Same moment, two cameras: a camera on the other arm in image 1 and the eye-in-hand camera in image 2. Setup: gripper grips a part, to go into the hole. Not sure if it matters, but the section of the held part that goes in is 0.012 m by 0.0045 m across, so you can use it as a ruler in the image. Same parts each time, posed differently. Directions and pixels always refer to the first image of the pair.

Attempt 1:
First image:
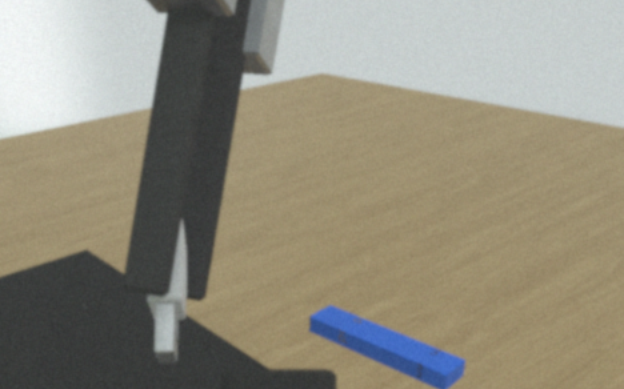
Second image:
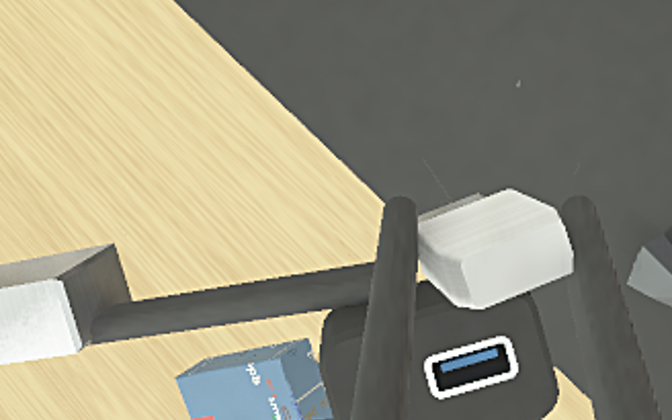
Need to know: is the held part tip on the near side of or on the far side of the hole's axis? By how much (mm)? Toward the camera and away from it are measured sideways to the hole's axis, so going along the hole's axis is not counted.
4.4 mm to the far side
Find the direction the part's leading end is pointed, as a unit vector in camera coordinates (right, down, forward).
[0.01, 0.96, -0.29]
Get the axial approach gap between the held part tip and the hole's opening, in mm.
3.3

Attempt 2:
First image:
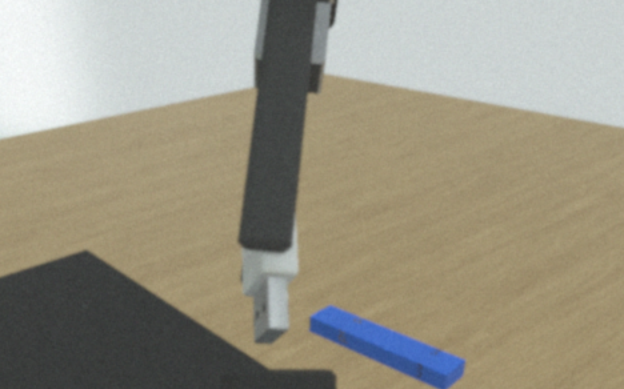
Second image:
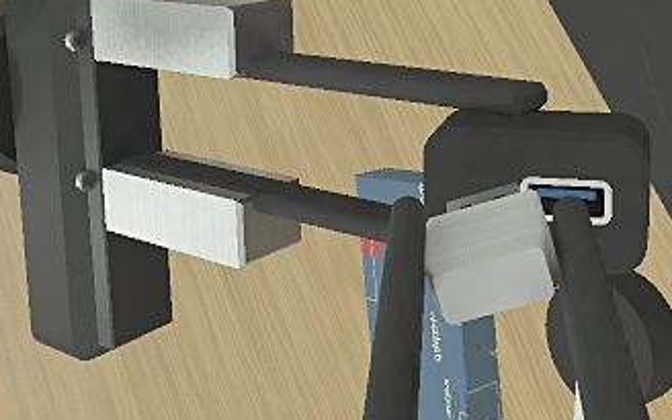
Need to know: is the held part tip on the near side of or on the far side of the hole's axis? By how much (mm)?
12.1 mm to the near side
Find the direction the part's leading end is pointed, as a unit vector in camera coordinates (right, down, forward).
[0.02, 0.95, -0.31]
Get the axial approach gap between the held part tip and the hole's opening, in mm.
7.3

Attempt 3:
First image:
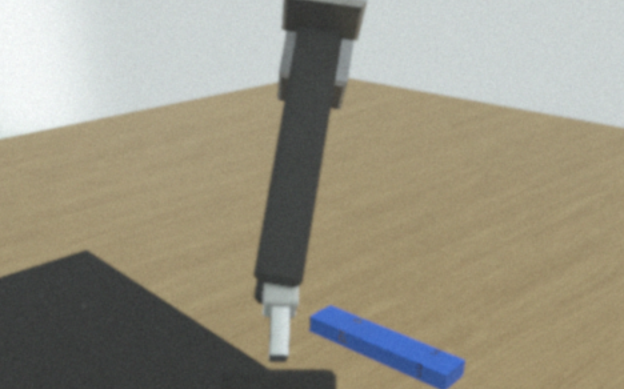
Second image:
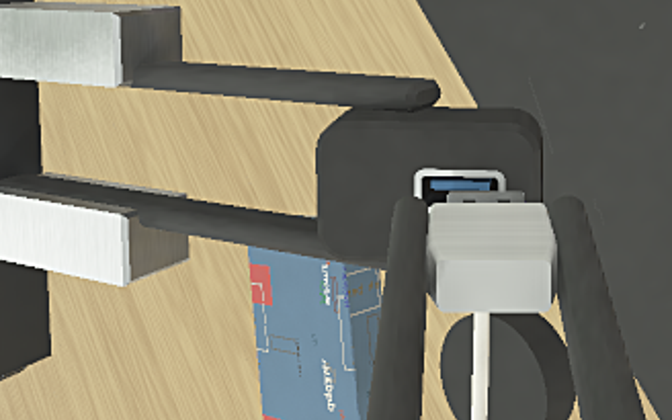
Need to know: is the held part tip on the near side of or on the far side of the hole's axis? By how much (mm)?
4.5 mm to the far side
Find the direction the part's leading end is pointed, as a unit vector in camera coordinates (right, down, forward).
[-0.04, 0.98, -0.20]
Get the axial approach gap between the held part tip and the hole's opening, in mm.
3.2

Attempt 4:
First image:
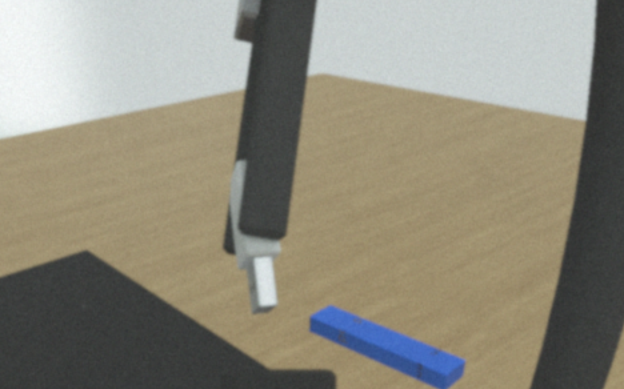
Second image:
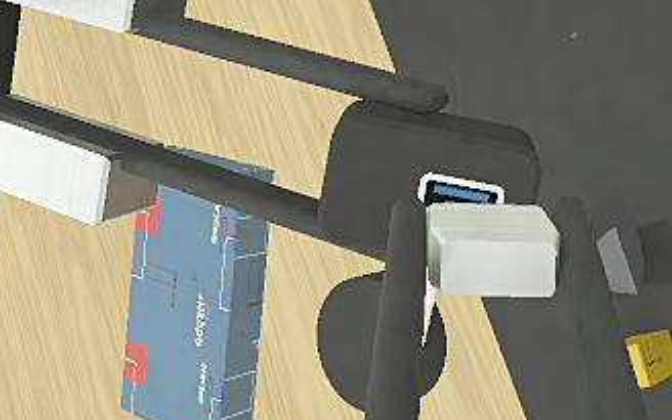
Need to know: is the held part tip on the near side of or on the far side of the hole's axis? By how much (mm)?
2.7 mm to the far side
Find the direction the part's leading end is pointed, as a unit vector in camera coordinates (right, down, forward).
[0.12, 0.98, -0.13]
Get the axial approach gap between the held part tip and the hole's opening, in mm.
15.0
